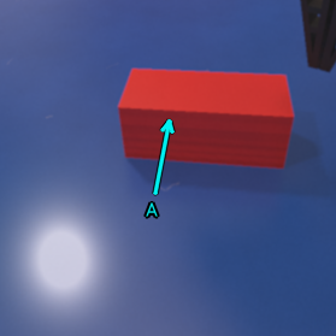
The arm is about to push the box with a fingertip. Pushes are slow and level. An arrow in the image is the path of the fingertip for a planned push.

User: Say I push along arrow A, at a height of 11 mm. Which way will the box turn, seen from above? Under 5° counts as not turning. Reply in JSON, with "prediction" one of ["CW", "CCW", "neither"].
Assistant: {"prediction": "CW"}
